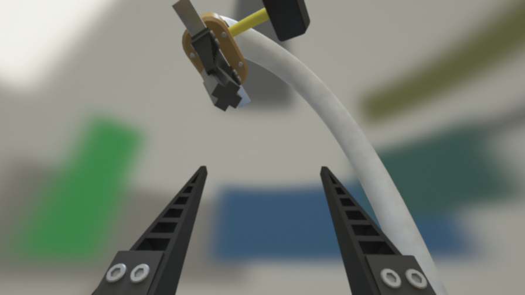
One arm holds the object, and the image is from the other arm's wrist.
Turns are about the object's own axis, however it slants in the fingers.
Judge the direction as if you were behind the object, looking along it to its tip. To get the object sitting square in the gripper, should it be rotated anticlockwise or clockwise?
anticlockwise

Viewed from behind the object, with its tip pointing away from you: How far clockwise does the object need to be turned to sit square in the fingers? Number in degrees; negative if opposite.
-24
